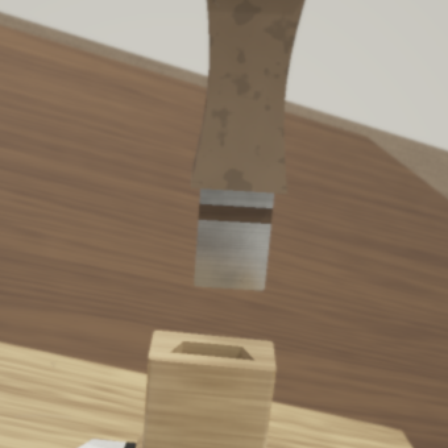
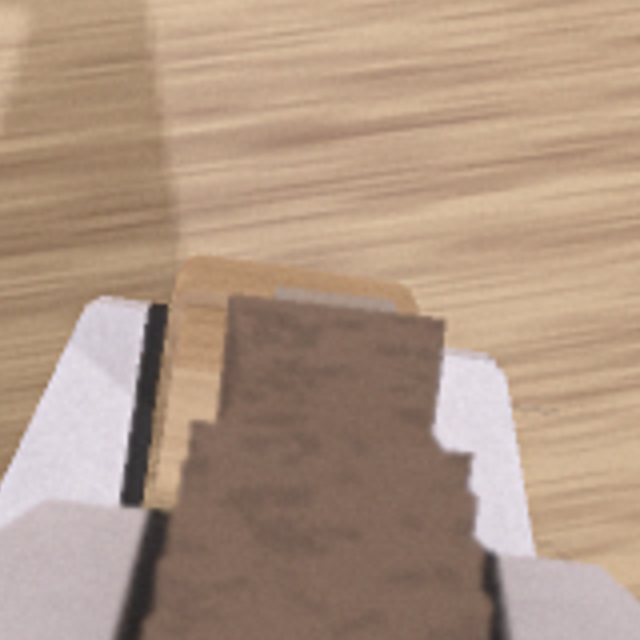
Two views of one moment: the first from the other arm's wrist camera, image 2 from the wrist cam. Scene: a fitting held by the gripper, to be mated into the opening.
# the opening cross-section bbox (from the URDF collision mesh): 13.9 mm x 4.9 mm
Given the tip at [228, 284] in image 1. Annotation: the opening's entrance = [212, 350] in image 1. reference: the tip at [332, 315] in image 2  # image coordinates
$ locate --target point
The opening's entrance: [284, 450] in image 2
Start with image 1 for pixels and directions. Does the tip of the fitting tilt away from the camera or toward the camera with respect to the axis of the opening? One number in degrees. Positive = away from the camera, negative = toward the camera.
2
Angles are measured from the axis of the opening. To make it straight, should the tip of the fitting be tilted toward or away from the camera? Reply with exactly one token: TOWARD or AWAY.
TOWARD
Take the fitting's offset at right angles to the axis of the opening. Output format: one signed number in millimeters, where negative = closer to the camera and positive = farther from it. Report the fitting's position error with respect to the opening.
13.6
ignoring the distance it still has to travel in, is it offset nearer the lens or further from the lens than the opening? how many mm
further from the lens, 13.6 mm
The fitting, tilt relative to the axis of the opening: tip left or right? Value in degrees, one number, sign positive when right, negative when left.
1
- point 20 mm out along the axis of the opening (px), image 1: [223, 234]
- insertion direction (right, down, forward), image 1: [-0.07, 0.94, 0.33]
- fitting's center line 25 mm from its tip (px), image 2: [327, 412]
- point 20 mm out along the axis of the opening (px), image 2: [281, 529]
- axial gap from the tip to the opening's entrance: 6.7 mm
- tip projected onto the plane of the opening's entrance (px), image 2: [332, 295]
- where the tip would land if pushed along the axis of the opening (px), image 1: [225, 319]
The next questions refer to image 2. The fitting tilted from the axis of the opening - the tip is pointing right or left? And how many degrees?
right, 1 degree
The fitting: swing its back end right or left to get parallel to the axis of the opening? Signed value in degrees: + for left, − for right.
-1
